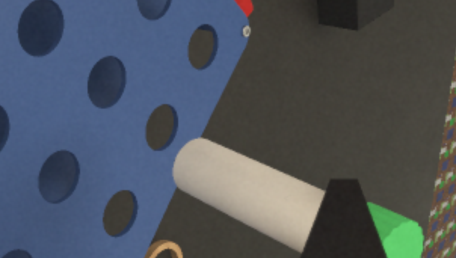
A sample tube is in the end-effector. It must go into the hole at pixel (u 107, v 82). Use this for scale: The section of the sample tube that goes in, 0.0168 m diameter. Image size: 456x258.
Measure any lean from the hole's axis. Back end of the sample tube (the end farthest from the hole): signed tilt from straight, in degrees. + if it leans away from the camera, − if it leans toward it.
-10°
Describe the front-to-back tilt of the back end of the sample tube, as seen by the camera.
Leaning toward the camera
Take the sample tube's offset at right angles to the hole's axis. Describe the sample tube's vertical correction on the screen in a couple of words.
Move it up
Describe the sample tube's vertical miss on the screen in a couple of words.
Too far down
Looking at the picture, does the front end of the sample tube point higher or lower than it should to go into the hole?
higher
